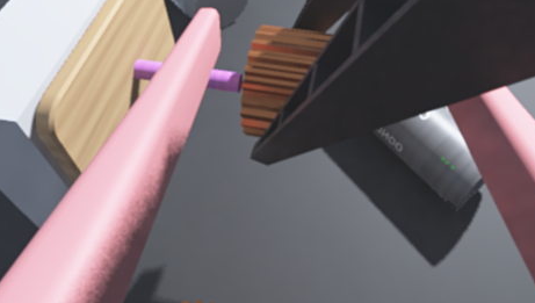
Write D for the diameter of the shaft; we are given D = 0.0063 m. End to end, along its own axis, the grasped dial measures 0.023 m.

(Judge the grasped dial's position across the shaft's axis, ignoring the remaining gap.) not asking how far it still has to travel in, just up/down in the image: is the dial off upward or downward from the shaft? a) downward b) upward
b
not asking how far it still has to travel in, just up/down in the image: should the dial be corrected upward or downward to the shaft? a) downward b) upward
a
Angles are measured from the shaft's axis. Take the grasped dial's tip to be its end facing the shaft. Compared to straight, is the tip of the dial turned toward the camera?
No
